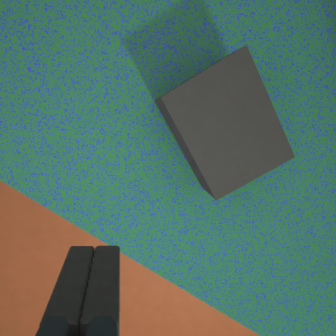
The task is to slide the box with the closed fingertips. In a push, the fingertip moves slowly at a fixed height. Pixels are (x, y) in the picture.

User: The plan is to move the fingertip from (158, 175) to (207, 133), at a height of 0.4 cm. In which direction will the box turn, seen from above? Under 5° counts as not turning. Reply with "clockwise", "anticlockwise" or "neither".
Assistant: neither
